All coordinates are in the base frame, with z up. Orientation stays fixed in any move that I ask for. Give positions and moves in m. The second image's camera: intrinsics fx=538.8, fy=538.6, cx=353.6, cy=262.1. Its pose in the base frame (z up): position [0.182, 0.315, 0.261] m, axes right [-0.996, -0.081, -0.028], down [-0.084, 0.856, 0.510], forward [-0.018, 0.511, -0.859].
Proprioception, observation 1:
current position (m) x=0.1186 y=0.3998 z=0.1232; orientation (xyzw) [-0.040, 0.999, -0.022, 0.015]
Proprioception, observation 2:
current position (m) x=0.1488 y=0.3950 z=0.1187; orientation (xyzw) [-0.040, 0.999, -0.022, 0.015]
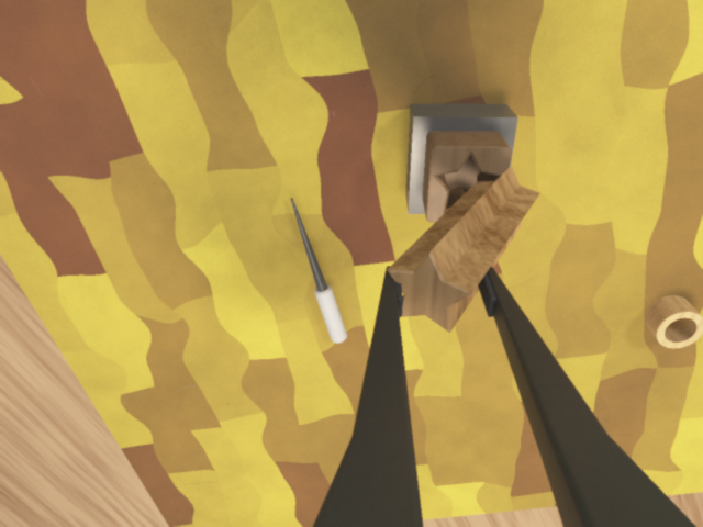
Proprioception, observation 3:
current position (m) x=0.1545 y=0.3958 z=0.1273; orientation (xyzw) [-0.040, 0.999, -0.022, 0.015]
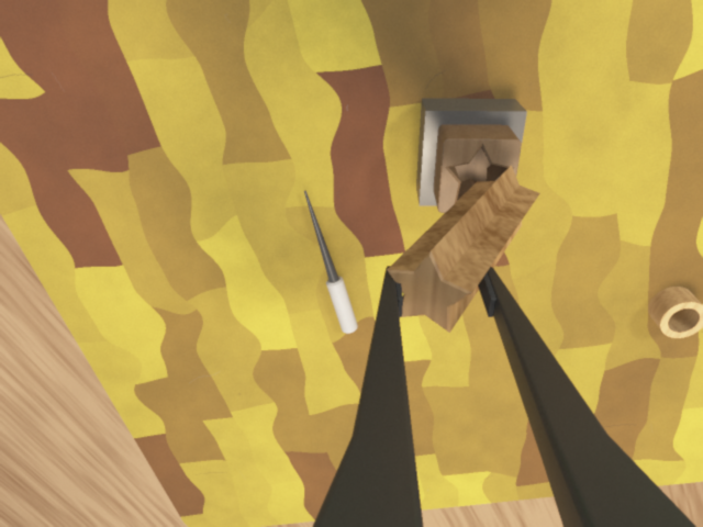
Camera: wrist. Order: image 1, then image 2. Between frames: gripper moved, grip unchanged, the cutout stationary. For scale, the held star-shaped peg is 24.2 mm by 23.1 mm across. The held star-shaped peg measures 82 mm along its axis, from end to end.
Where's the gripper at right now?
x=0.1545 y=0.3958 z=0.1273
